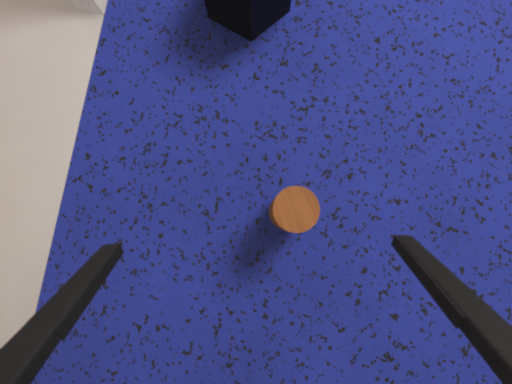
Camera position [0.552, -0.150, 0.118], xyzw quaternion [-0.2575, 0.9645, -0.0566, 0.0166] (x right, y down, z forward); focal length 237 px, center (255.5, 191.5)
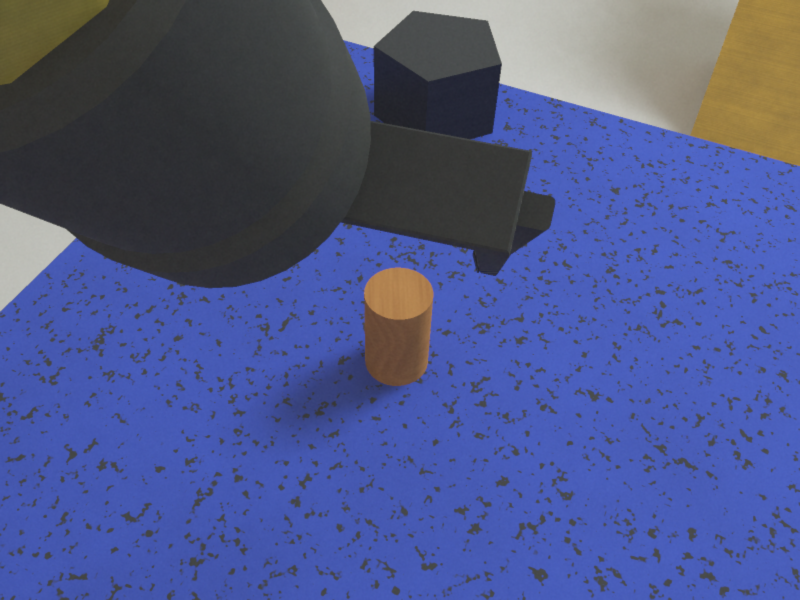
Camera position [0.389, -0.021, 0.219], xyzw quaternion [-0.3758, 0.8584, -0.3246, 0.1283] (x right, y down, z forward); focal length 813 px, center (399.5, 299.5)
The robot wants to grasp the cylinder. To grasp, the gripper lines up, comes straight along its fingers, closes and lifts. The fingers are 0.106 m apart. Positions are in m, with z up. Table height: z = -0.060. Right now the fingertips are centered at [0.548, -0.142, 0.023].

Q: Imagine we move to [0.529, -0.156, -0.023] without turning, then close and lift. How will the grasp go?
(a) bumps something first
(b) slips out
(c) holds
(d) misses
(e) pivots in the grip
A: b

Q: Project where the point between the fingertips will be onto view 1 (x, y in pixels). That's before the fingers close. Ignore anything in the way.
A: [297, 230]

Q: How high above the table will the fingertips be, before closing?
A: 0.037 m
